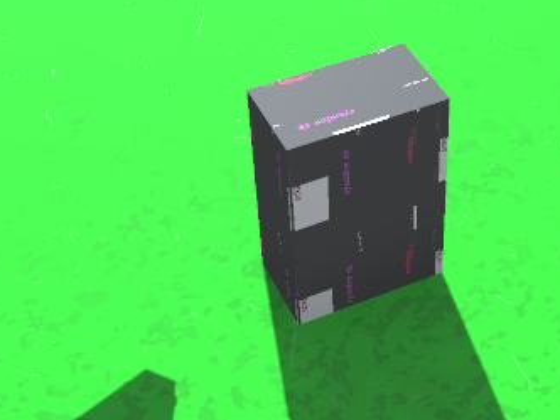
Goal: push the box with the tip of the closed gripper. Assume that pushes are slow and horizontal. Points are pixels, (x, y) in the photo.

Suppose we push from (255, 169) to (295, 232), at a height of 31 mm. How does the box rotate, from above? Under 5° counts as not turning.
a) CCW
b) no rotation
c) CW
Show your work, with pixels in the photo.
In the photo, it goes mostly down.
The center of mass is at (350, 186). Projected to the push's height, it's at (350, 216).
The push's line passes left of the center of mass.
Pushing down, left of the center of mass, turns it counterclockwise.
Answer: a
